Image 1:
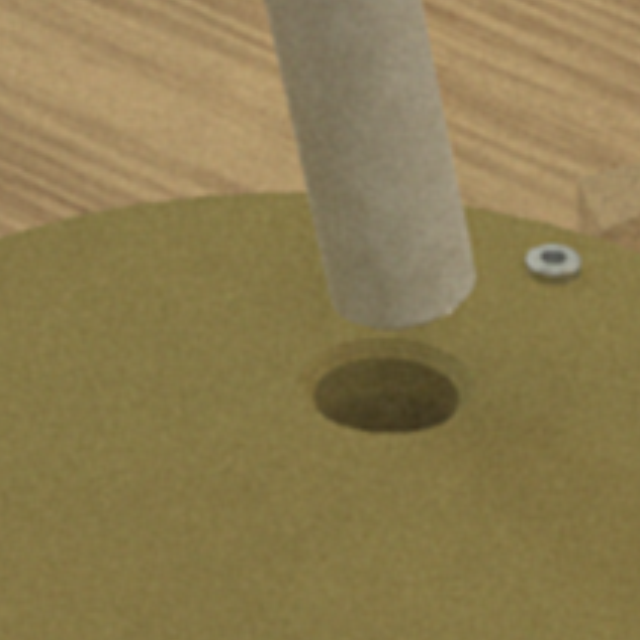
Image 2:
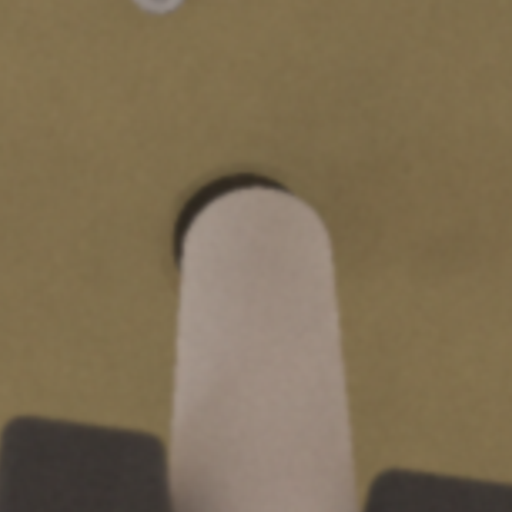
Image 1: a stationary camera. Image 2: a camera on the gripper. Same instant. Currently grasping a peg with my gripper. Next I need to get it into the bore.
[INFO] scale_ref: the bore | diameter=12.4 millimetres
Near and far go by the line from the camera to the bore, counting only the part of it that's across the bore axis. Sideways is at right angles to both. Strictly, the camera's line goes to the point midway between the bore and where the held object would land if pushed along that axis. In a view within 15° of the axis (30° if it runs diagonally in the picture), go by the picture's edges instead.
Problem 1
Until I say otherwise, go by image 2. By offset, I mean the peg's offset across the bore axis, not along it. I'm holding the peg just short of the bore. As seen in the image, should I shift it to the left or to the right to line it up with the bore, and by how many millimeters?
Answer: To the left, 0.8 mm
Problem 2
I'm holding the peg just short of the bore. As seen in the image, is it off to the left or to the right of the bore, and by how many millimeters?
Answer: To the right, 0.8 mm
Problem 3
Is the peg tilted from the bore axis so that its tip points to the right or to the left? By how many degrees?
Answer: 10° right
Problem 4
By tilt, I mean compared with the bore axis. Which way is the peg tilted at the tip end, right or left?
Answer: Right
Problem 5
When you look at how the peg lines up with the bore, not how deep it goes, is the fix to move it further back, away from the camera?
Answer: Yes
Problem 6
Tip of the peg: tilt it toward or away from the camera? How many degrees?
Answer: Away, 6°
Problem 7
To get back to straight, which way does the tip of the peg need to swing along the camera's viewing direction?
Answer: Away from the camera
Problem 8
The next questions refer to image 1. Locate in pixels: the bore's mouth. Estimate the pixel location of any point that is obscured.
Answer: (386, 385)
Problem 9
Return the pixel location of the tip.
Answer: (406, 299)
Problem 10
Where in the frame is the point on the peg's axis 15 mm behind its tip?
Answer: (372, 142)
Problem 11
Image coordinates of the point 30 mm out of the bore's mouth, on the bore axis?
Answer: (395, 66)
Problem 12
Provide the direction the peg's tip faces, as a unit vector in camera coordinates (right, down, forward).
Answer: [0.15, 0.73, 0.66]
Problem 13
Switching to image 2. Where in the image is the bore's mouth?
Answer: (243, 244)
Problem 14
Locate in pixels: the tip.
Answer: (256, 249)
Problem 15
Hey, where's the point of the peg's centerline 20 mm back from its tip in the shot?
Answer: (258, 361)
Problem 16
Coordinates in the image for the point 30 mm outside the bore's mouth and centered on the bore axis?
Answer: (291, 347)
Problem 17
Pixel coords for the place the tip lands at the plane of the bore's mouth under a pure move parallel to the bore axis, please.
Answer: (245, 227)
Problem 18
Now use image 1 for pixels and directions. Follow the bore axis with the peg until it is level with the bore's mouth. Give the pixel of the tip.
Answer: (403, 380)
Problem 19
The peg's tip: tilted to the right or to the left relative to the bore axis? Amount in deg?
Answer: 12° right
